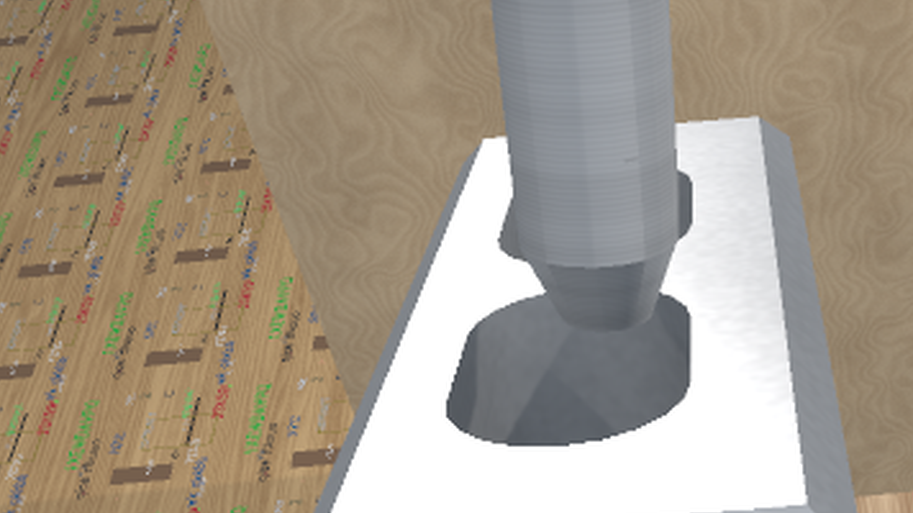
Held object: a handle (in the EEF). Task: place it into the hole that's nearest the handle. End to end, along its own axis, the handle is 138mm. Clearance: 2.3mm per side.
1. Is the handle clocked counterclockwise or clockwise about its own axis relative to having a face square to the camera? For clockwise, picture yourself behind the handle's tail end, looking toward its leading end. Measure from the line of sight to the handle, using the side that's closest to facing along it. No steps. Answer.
clockwise
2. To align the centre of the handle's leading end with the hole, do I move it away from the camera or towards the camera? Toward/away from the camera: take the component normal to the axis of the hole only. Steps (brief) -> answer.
Leading end at (609, 295), hole at (573, 358)
Gap along the axis ≈ 3.4 mm
Pushed straight in, it lands at (618, 363)
Its miss has a component of 10.5 px towards the camera
Scale that way ≈ 8.36 px/mm
Offset = 10.5 / 8.36 = 1.3 mm
So: away
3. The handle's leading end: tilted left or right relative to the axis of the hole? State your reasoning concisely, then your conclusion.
Leading end at (609, 295)
10 mm back along its center line: (590, 71)
If it were straight, that would be at (578, 71)
The difference has a component of 12.7 px right
At about 23.42 px/mm, that's 12.7 / 23.42 = 0.5 mm
Its tail end leans asin(0.5 / 10) = 3° that way, so its leading end points left
So: left
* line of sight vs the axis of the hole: 67°
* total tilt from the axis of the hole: 3°
